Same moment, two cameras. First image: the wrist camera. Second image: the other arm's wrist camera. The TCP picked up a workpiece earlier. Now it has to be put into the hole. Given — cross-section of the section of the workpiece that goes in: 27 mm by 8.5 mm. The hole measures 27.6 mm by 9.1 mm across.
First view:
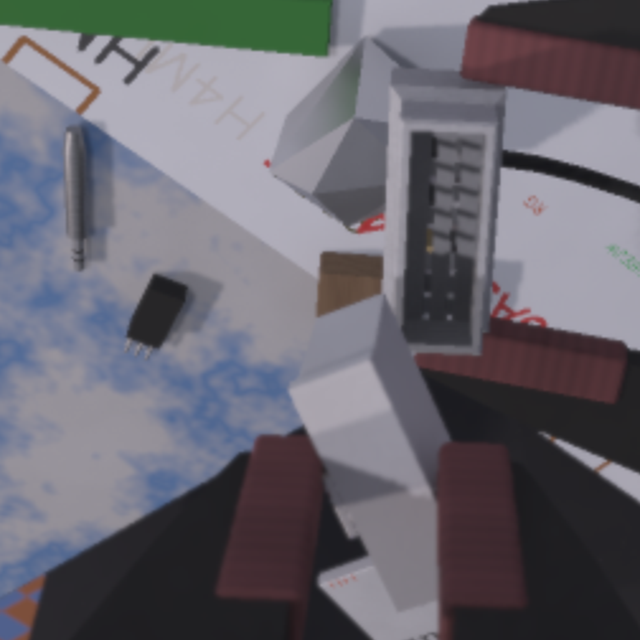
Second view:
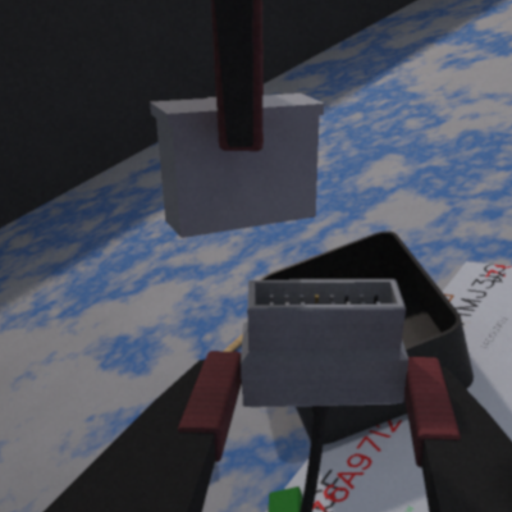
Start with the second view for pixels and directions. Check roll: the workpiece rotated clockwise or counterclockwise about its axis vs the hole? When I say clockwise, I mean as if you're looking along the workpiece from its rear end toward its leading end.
Counterclockwise
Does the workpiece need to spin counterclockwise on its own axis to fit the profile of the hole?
No
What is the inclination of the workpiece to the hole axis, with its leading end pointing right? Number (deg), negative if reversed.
0
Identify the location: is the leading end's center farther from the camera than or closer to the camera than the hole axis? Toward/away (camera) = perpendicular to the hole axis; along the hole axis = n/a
Farther
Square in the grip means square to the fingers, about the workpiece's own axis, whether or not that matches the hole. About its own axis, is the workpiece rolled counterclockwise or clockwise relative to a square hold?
Counterclockwise
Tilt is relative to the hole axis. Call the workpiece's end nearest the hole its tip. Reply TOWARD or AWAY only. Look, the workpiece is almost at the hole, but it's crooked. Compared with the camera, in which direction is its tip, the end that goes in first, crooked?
TOWARD
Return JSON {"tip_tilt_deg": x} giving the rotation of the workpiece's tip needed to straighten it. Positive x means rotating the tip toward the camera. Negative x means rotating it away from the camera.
{"tip_tilt_deg": -2}
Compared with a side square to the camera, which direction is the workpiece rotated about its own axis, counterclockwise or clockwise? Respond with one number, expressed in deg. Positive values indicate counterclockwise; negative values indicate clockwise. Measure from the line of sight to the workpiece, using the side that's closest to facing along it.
23
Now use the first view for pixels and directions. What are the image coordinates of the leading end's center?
[396, 403]
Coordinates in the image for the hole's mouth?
[442, 242]
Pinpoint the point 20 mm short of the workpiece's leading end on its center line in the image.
[385, 485]
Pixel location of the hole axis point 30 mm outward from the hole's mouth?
[446, 338]
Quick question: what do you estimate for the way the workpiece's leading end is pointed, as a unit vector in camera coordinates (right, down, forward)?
[0.03, -0.40, 0.92]
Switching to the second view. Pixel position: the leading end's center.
[242, 220]
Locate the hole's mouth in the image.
[325, 293]
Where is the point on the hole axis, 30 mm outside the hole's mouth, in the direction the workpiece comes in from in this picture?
[331, 141]
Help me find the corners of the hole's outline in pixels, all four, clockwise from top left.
[254, 282], [390, 281], [397, 304], [254, 305]
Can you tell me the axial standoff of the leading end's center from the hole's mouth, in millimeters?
13.2 mm
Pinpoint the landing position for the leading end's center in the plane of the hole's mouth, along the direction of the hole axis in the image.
[244, 281]
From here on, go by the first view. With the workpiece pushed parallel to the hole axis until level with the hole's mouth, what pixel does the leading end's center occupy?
[398, 358]
